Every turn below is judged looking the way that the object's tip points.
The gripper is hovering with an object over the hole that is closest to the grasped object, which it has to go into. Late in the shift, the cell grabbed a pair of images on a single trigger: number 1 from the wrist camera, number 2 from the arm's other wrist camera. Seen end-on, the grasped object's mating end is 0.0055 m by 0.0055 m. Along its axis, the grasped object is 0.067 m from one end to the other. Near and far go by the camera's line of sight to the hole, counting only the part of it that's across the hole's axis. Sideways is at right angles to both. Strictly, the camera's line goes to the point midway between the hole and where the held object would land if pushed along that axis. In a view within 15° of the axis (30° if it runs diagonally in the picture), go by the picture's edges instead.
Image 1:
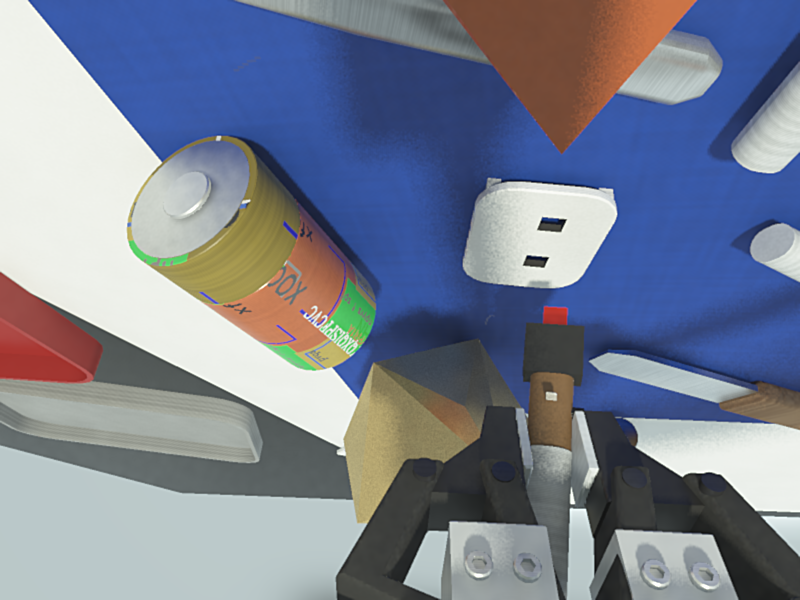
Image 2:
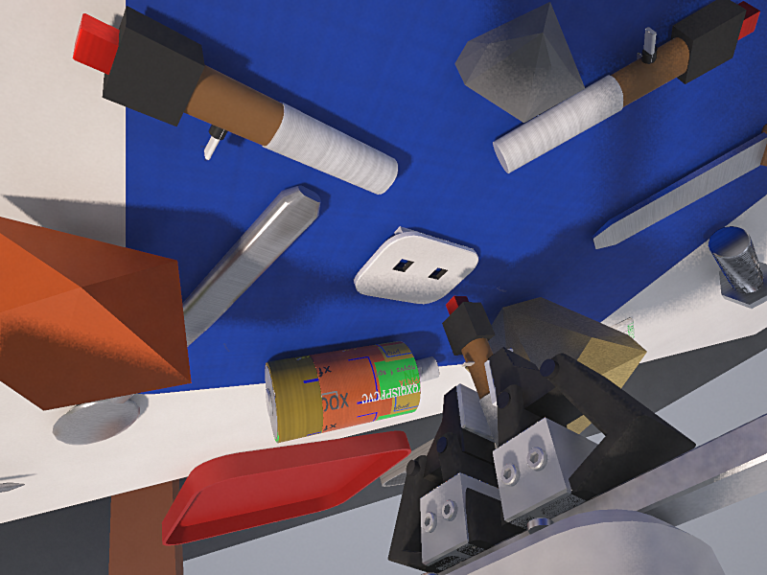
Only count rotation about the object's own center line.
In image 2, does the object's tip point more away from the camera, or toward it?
away
